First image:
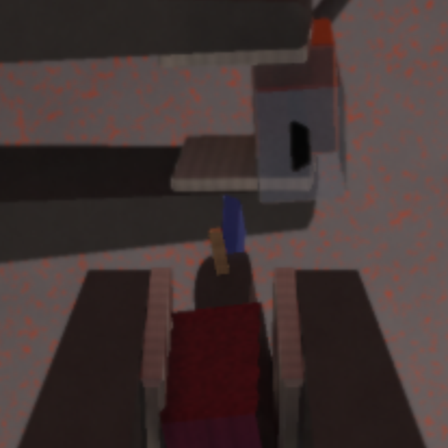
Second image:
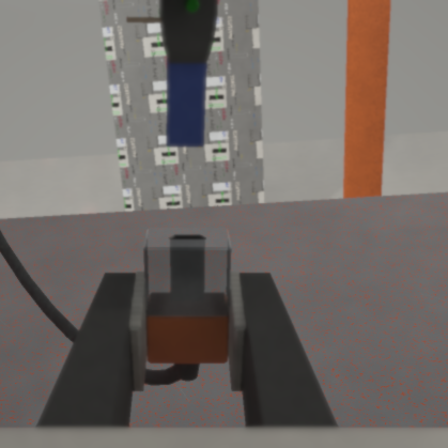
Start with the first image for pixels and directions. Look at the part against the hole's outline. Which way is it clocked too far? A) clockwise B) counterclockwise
B
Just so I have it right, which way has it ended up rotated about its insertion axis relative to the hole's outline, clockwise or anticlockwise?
Anticlockwise
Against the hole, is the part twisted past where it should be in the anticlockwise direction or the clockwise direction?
anticlockwise
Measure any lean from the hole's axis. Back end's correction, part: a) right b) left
a
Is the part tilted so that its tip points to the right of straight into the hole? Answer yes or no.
yes
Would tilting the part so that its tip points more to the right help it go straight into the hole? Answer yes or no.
no
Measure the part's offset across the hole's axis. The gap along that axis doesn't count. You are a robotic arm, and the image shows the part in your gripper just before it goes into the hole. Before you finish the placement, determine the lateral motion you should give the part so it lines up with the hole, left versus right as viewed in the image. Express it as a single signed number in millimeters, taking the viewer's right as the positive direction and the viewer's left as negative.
+8.2 mm
